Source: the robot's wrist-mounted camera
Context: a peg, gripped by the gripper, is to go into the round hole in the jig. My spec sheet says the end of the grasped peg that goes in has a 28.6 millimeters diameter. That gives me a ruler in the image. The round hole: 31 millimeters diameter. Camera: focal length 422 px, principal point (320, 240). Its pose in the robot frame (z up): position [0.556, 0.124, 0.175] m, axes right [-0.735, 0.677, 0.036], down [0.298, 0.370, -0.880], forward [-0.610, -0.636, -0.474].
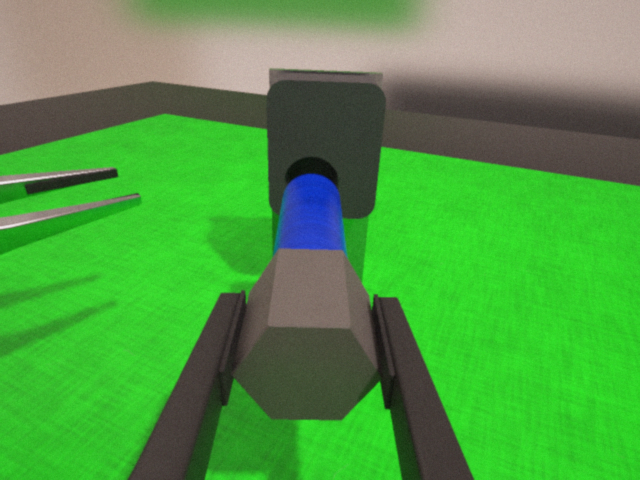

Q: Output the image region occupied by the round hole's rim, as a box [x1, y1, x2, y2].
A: [284, 156, 338, 208]
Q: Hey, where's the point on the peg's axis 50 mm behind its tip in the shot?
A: (310, 253)
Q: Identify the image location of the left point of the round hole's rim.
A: (283, 182)
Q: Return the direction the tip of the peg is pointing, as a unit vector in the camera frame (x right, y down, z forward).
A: [-0.01, -0.49, 0.87]
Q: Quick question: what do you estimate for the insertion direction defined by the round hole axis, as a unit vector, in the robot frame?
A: [-0.67, -0.74, 0.00]
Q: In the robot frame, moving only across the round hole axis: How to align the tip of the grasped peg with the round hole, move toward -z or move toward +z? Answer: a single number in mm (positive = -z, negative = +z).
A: 2
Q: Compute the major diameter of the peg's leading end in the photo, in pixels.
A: 57 px
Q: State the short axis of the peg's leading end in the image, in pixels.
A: 52 px
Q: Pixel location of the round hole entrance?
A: (311, 183)
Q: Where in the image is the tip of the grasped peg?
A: (311, 201)
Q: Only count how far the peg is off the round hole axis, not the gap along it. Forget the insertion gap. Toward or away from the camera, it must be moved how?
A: Away from the camera
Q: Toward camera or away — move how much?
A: 2 mm away from the camera.
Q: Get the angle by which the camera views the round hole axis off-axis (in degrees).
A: 20.7°
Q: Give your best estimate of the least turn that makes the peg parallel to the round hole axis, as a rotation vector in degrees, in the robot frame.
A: [1, -1, 0]
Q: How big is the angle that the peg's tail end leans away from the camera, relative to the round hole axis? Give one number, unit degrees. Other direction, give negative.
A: 1.2
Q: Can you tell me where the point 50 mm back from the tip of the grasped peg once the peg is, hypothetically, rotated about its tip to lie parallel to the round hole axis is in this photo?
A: (309, 251)
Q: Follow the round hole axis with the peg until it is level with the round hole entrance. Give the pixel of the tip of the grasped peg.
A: (312, 179)
